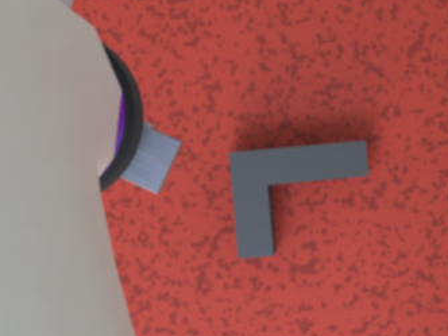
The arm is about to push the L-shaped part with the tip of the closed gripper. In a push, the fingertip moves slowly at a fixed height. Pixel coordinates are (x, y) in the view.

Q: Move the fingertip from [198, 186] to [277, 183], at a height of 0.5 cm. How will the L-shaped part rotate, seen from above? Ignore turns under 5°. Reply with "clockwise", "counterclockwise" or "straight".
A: straight

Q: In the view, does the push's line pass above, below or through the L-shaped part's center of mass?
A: Through it

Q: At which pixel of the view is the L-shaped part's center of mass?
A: [284, 183]

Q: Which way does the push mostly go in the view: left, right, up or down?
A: right
